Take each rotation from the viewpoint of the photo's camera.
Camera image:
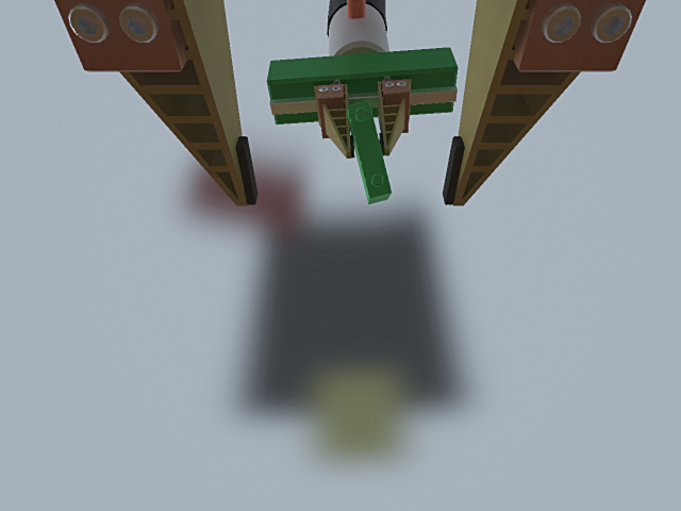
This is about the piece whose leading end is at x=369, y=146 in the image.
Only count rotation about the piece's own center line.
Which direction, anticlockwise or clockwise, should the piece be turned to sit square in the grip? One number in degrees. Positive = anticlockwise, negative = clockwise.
-10
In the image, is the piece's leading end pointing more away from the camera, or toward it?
toward
